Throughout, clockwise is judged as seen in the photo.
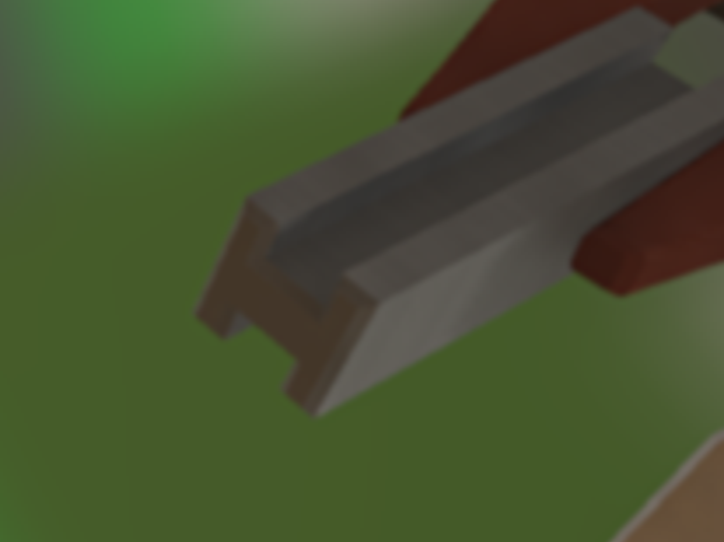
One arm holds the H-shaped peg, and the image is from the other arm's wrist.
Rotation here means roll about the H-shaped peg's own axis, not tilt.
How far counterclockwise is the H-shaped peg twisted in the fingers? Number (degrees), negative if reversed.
-3
